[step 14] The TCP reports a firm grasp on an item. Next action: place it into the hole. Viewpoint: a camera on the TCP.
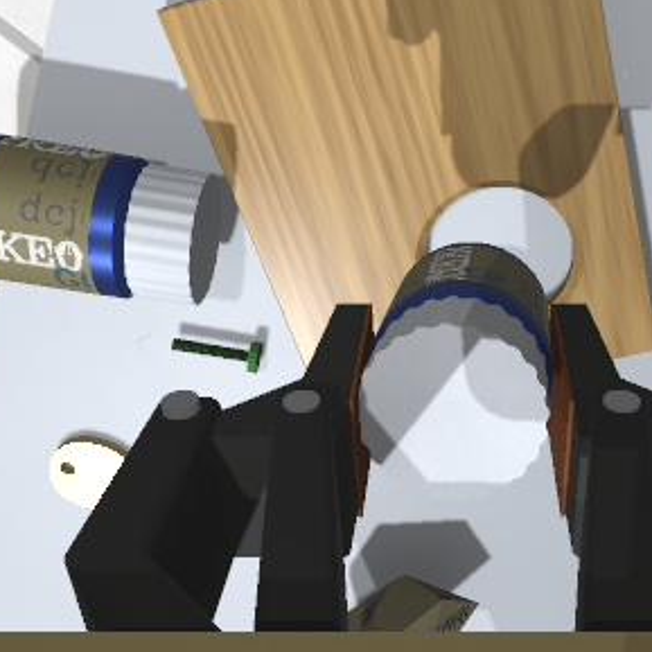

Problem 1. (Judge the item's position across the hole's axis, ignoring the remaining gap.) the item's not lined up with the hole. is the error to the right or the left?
to the left
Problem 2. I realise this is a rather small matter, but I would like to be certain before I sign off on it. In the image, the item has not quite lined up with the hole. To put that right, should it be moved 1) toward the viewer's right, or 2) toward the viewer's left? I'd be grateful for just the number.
1
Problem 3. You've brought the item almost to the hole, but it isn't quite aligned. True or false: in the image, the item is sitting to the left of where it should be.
True
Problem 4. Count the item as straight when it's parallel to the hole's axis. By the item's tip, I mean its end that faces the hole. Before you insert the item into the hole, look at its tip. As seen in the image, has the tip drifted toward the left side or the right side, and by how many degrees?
The right side, 4 degrees
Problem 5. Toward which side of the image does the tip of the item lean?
Right
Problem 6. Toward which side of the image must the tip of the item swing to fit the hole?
Left
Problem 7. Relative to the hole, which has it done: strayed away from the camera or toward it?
toward
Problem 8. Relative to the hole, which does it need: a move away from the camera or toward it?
away
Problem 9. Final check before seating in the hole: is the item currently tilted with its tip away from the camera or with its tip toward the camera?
It is tilted with its tip 9° away from the camera.
